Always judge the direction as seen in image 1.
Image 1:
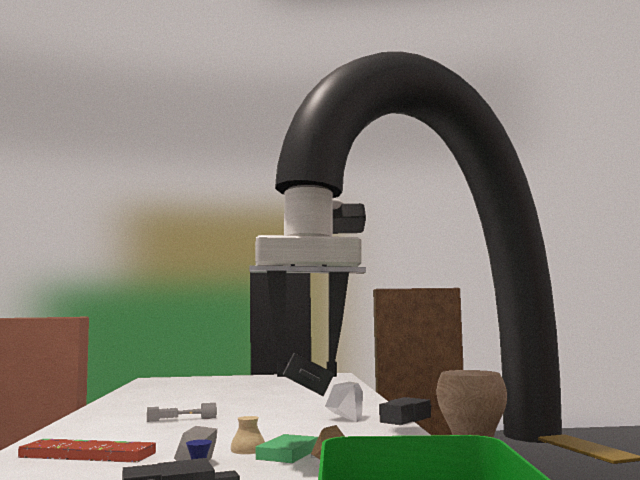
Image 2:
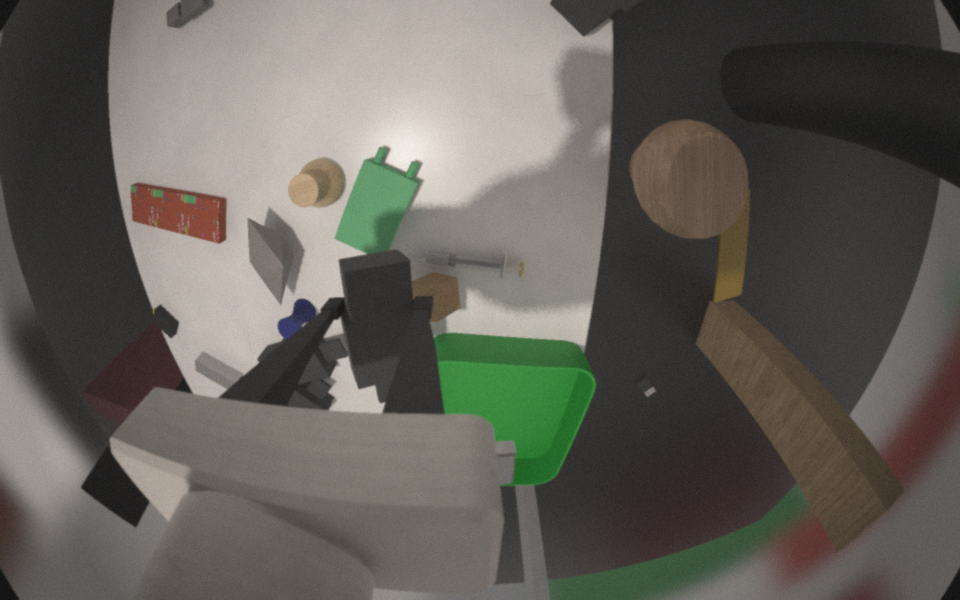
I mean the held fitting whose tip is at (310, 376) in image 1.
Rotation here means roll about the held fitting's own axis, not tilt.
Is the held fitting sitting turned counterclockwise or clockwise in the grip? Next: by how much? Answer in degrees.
clockwise, 27°
